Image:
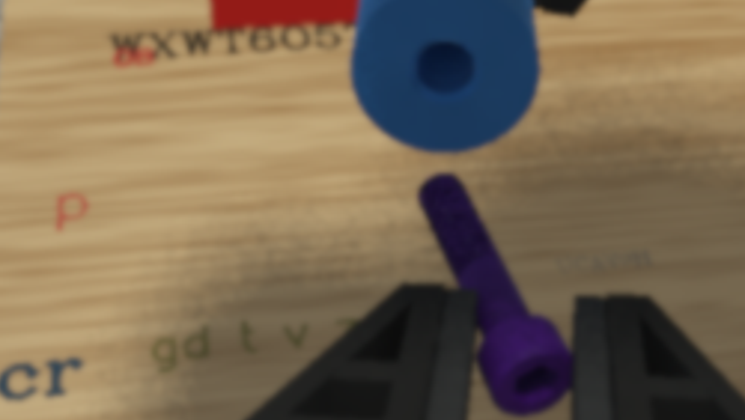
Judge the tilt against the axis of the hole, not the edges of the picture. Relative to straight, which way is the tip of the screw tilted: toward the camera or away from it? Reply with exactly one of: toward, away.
toward
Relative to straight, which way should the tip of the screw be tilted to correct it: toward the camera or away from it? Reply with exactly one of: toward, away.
away
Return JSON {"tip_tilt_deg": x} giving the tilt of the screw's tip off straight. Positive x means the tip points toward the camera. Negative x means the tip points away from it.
{"tip_tilt_deg": 4}
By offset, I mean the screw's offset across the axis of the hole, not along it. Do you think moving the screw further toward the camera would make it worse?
No
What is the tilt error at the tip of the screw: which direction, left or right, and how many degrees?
Left, 17°
